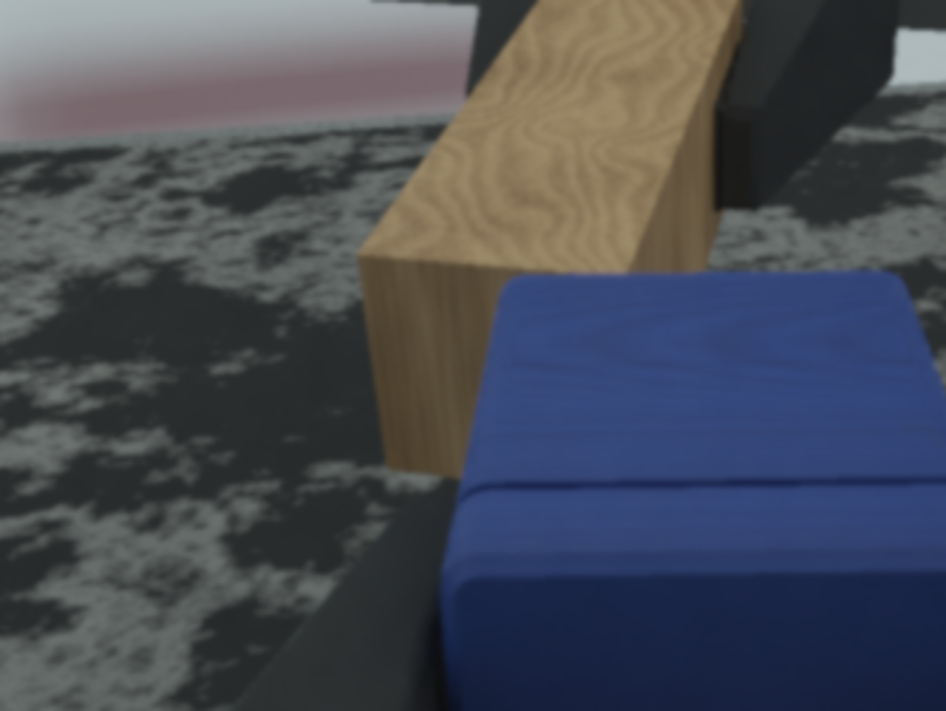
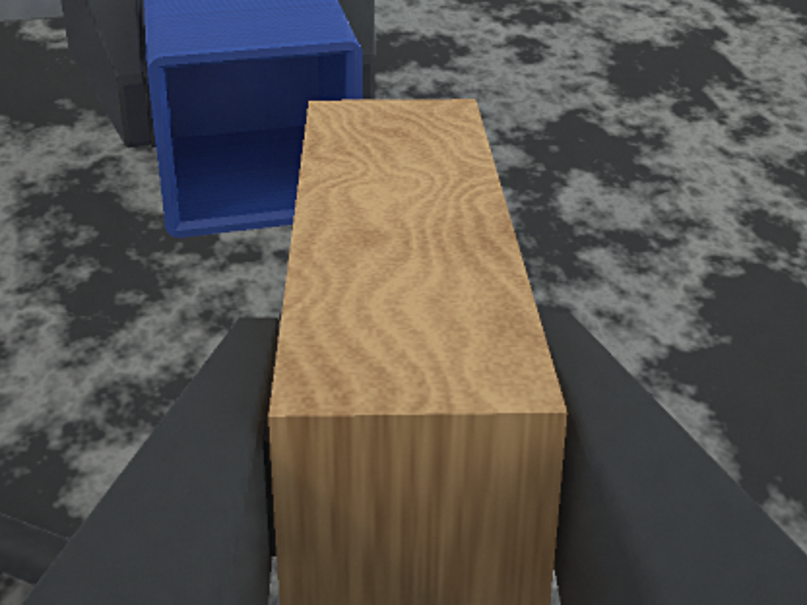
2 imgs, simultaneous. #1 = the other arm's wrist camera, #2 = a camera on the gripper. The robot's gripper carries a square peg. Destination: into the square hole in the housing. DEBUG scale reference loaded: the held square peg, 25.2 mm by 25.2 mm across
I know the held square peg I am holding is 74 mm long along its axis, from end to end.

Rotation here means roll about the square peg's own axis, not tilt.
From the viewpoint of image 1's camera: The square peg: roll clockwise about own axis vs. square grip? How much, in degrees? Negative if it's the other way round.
0
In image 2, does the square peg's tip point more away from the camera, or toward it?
Away
